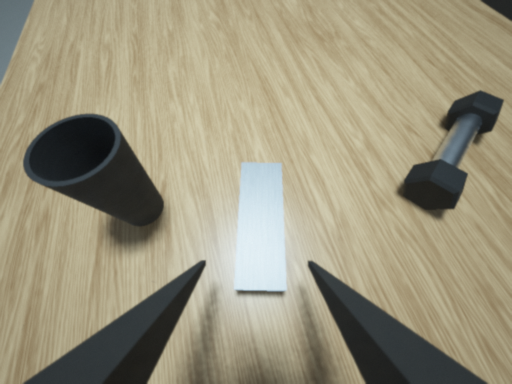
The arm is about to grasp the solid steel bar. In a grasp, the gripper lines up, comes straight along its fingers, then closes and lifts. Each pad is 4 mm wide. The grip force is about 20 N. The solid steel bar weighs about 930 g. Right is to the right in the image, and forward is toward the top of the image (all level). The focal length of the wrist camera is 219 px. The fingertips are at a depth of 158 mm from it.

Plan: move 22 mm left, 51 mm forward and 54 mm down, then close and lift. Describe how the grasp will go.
A finger hits the solid steel bar on the way in.
